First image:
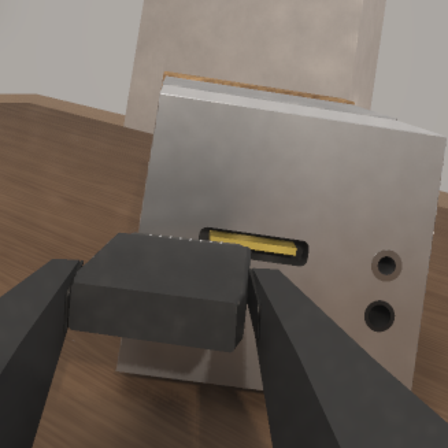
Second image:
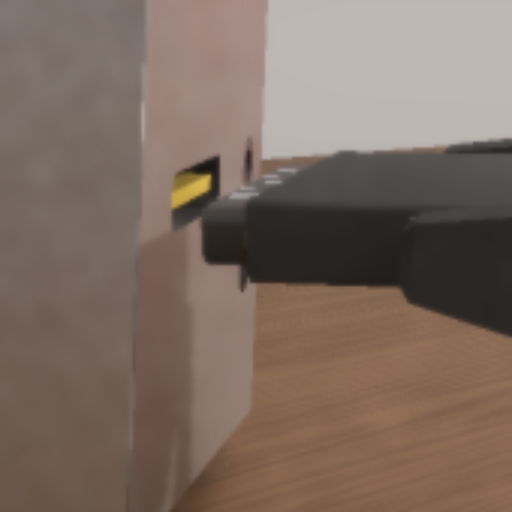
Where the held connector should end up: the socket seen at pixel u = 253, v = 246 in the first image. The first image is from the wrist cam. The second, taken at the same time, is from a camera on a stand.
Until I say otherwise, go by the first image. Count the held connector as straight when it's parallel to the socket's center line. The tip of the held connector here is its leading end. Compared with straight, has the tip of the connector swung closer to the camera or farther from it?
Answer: farther
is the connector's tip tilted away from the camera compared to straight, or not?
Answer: yes
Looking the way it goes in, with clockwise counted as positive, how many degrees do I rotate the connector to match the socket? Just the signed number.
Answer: +5
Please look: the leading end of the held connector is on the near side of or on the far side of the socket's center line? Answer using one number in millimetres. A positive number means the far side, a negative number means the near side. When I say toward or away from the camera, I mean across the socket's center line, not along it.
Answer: -7.8
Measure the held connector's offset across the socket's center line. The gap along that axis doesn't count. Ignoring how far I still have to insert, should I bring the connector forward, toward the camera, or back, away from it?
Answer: I should bring it back.
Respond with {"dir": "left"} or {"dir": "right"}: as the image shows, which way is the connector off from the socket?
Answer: {"dir": "left"}
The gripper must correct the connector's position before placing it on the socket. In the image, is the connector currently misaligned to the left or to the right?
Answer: To the left
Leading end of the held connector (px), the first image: (185, 251)
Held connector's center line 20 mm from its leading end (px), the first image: (171, 276)
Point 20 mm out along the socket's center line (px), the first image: (264, 275)
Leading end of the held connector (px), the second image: (249, 211)
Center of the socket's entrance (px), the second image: (197, 191)
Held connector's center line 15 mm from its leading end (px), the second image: (359, 214)
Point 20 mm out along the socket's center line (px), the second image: (336, 198)
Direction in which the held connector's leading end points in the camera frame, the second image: [-0.97, -0.01, 0.25]
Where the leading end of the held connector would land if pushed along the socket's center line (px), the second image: (165, 206)
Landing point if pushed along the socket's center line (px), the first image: (184, 236)
